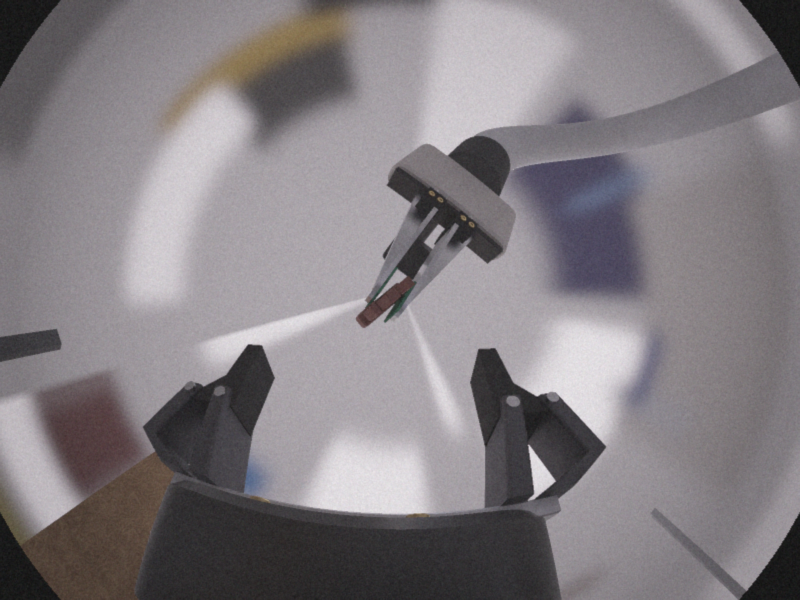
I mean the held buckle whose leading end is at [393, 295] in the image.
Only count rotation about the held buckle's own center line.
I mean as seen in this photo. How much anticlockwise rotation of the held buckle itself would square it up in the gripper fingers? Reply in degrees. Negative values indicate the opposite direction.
+14.0
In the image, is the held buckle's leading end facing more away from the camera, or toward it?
Toward
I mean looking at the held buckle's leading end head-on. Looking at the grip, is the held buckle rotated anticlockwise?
No
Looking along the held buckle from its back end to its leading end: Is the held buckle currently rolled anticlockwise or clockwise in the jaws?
Anticlockwise
